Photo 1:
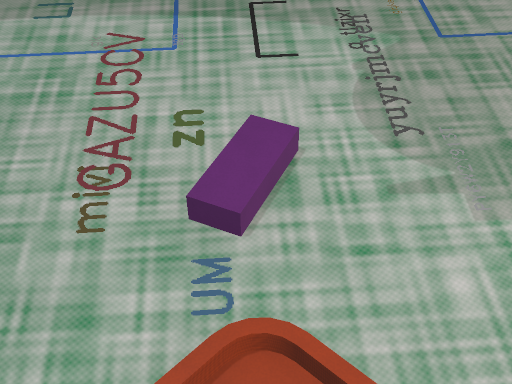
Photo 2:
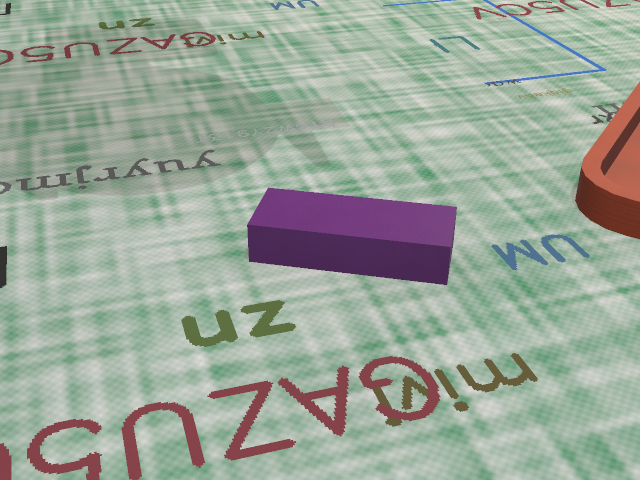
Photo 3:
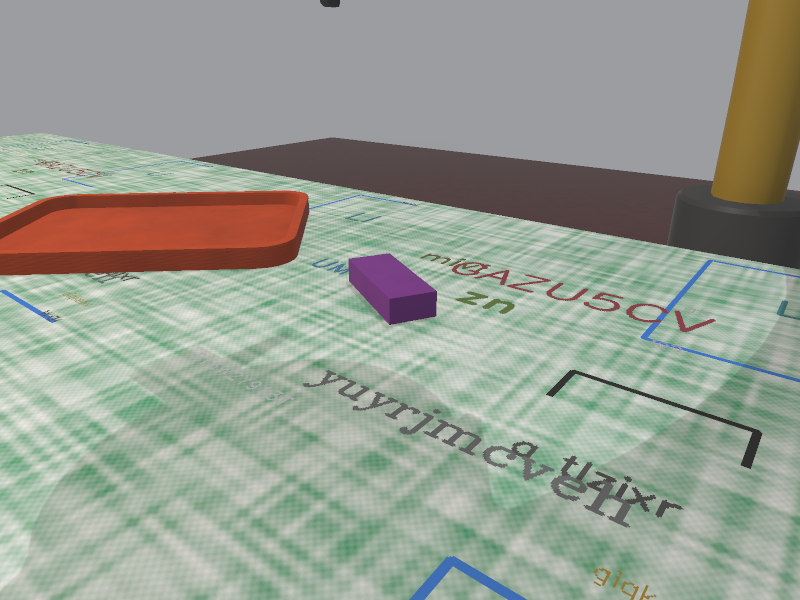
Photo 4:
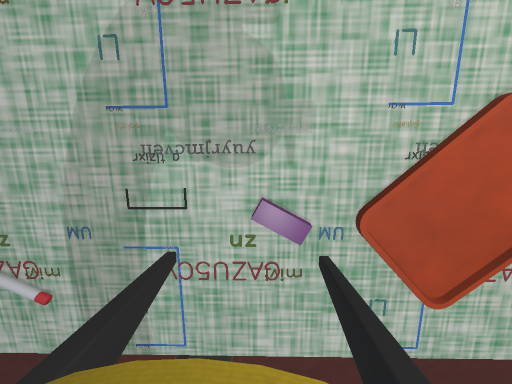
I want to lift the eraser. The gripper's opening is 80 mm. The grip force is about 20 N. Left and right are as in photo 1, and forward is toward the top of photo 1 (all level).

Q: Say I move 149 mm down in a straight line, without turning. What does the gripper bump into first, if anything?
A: The table
